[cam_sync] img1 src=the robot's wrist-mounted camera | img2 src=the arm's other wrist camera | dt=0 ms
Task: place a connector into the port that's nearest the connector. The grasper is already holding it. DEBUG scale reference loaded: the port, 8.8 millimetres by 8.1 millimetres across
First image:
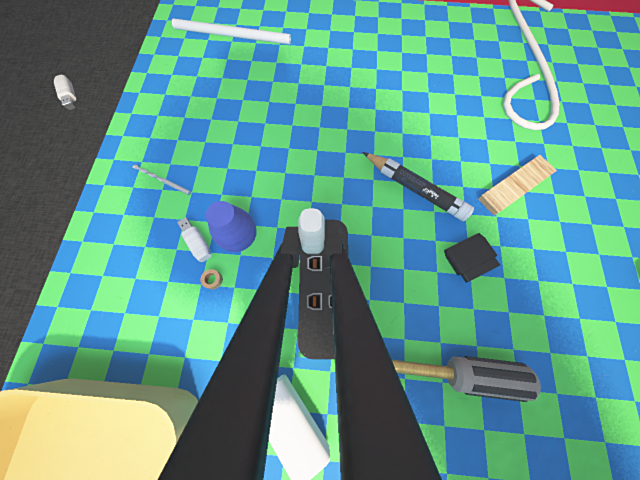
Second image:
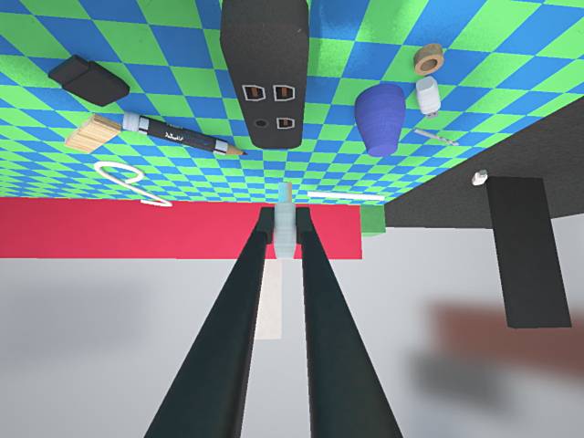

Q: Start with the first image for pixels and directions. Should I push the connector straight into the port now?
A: Yes. It's lined up and straight, so guide it straight in.
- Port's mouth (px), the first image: (314, 263)
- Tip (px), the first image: (313, 248)
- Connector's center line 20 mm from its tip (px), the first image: (312, 236)
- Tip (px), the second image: (285, 183)
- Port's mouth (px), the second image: (285, 123)
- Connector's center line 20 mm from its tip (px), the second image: (285, 219)
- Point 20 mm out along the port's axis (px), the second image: (285, 155)
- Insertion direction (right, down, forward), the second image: [0.00, -0.98, 0.19]
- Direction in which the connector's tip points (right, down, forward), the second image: [0.00, -0.98, 0.19]
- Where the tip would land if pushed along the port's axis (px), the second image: (285, 123)
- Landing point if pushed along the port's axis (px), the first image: (314, 263)
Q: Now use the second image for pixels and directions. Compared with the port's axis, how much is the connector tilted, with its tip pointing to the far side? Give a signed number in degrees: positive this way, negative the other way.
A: -0.1
